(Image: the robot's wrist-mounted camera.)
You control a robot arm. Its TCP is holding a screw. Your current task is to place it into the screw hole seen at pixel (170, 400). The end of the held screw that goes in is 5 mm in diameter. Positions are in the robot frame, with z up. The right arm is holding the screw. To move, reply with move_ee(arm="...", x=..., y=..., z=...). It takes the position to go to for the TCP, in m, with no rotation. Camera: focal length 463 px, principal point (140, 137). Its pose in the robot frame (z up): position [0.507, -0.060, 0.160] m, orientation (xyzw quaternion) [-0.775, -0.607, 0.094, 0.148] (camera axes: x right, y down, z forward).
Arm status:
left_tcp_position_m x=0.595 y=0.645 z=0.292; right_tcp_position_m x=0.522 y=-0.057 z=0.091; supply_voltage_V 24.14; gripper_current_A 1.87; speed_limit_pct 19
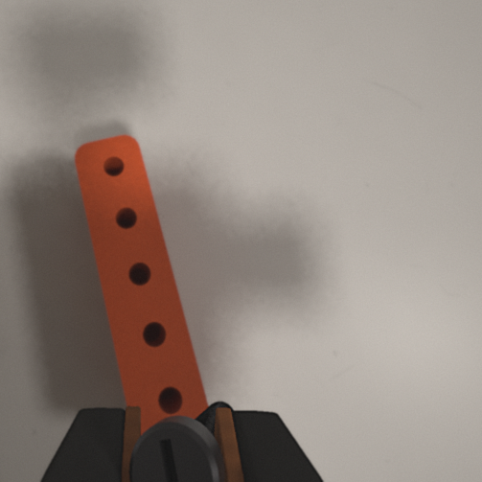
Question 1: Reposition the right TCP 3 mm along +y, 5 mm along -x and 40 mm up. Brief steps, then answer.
Now at x=0.522 y=-0.057 z=0.091
Move by x=-0.005 y=0.003 z=0.040
x: 0.522 - 0.005 = 0.517
y: -0.057 + 0.003 = -0.054
z: 0.091 + 0.040 = 0.131
=> move_ee(arm="right", x=0.517, y=-0.054, z=0.131)
